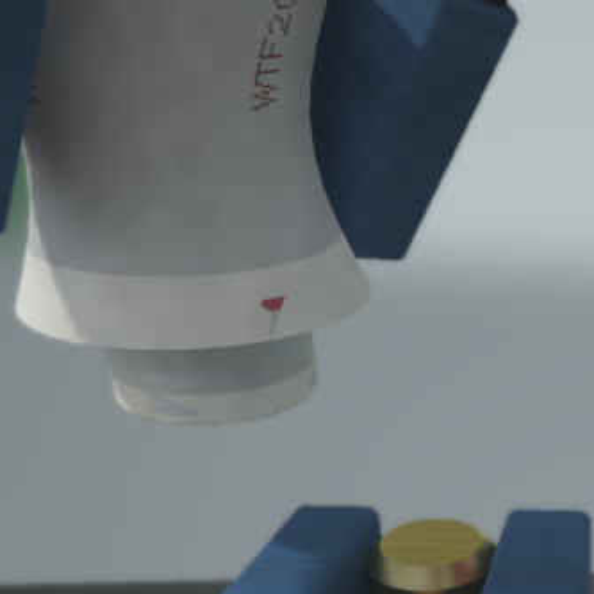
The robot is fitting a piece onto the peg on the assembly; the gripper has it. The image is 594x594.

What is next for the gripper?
Shift the piece 2.15 cm right and 2.08 cm to the near side. Then guide it straight on.
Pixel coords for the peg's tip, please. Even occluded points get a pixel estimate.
(431, 541)
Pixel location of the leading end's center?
(220, 387)
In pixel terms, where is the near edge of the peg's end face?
(438, 565)
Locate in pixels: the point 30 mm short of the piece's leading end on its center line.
(167, 115)
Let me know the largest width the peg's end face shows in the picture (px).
103 px
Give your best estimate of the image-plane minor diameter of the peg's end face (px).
47 px
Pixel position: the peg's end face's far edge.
(424, 519)
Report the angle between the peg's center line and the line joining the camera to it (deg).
62°
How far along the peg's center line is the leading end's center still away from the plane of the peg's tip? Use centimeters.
1.37 cm
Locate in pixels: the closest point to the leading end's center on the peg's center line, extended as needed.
(420, 433)
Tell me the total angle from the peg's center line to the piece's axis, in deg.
2°
